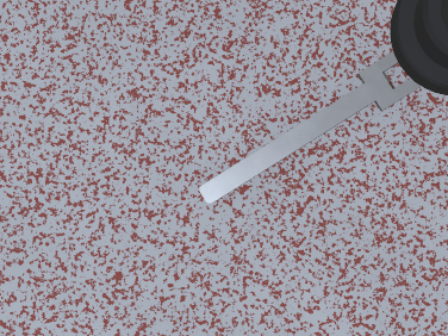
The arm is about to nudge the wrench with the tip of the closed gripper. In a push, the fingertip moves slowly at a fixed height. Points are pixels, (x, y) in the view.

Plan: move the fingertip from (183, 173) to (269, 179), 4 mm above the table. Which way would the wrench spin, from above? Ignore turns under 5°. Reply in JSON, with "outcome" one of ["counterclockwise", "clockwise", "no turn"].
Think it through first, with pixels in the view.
In the view, it goes mostly right.
The center of mass is at (316, 126).
The push's line passes below the center of mass.
Pushing right, below the center of mass, turns it counterclockwise.
Answer: {"outcome": "counterclockwise"}
